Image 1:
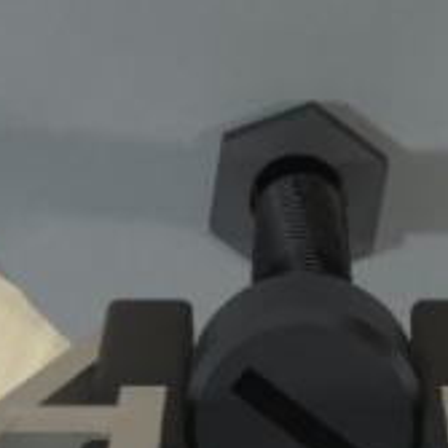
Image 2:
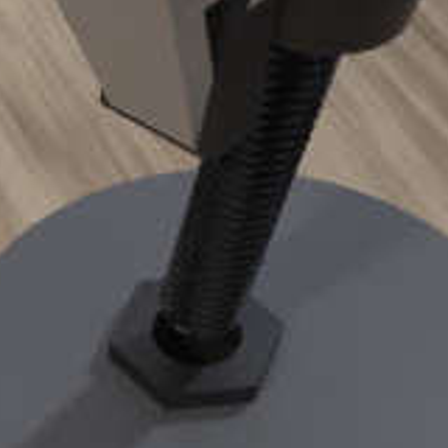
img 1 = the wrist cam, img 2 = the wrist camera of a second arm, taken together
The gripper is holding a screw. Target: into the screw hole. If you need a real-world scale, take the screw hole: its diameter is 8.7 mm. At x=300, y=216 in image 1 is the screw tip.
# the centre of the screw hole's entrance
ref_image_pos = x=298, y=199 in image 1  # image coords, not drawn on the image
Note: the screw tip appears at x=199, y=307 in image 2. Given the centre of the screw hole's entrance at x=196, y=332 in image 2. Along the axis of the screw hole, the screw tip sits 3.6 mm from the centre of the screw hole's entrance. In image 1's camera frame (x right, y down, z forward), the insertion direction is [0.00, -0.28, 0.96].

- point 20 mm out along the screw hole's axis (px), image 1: x=299, y=302
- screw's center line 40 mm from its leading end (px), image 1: x=303, y=399
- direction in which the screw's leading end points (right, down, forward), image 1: [0.00, -0.16, 0.99]
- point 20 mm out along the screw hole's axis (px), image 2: x=224, y=172
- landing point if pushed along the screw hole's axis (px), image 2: x=195, y=333
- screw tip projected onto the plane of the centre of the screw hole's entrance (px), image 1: x=300, y=199

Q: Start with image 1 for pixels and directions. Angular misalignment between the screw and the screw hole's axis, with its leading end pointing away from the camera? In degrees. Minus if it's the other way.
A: 7

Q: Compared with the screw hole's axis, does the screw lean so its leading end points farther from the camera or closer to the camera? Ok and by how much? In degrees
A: farther, 7°

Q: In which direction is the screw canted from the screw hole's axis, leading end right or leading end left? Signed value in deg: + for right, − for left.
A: 0
